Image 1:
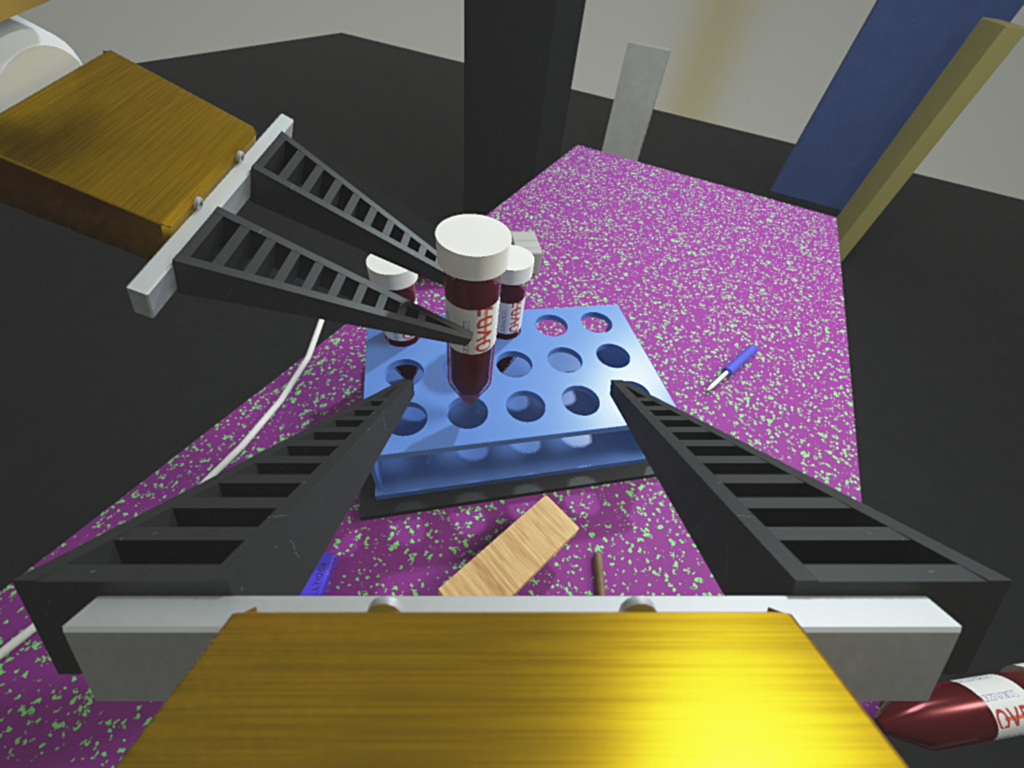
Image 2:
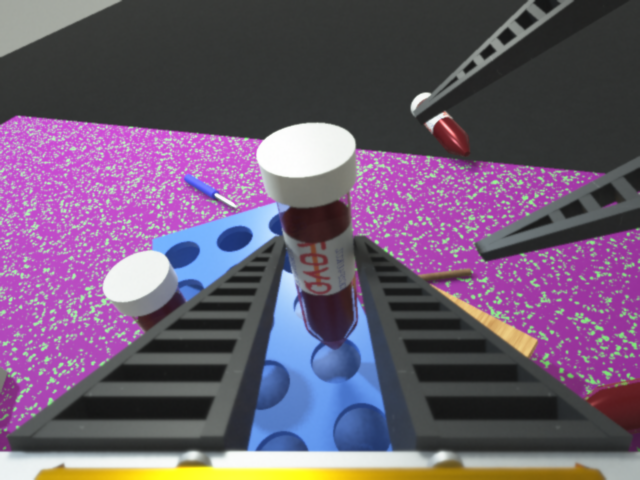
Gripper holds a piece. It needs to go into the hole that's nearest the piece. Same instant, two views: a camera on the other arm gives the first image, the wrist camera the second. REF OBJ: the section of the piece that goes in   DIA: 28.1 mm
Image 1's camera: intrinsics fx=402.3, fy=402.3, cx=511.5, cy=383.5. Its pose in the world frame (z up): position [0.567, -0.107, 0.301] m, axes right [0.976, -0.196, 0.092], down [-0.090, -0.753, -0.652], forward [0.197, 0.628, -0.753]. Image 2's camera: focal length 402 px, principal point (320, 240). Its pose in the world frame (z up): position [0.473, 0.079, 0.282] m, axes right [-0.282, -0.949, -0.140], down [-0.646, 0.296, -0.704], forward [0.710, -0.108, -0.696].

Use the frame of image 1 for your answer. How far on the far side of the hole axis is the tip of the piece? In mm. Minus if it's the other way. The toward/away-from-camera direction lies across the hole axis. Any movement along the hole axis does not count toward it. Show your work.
Image 1: bottom at (469, 400), hole at (467, 411)
Image 2: bottom at (334, 344), hole at (335, 359)
Let g be the gap along the axis, d the offset away from image 1's camera, and s the offset to the right in image 1
s ≈ 1.0 mm
In image 1 it looks 7.5 mm out along the axis: 0.6 g + 0.8 d = 7.5
In image 2 it looks 1.4 mm across the axis (right is positive): -1.0 d + 0.03 s = 1.4
Solving: g = 14.3 mm, d = -1.4 mm
=> -1.4

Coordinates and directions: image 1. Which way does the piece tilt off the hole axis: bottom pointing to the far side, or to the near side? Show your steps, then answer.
Bottom at (469, 400)
50 mm back along its center line: (470, 350)
If it were straight, that would be at (470, 348)
The difference has a component of 2.2 px to the near side
At about 1.19 px/mm, that's 2.2 / 1.19 = 1.8 mm
Its back end leans asin(1.8 / 50) = 2° that way, so its bottom points to the far side
=> far side

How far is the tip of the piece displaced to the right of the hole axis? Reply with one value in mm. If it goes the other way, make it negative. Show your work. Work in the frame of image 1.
Bottom at (469, 400), hole at (467, 411)
Gap along the axis ≈ 14.4 mm
Pushed straight in, it lands at (469, 413)
Its miss has a component of 1.4 px right
Scale that way ≈ 1.41 px/mm
Offset = 1.4 / 1.41 = 1.0 mm
=> 1.0

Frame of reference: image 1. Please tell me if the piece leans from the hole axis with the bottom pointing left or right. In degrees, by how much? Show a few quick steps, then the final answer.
Bottom at (469, 400)
50 mm back along its center line: (470, 350)
If it were straight, that would be at (470, 348)
The difference has a component of 0.5 px right
At about 1.7 px/mm, that's 0.5 / 1.7 = 0.3 mm
Its back end leans asin(0.3 / 50) = 0° that way
=> 0°
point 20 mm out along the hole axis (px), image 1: (467, 394)
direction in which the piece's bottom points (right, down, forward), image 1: [-0.10, 0.62, 0.78]
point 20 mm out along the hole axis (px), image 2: (331, 340)
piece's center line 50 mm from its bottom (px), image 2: (326, 287)
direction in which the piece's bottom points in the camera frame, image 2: [0.10, 0.71, 0.69]
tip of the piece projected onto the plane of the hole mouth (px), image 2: (337, 357)
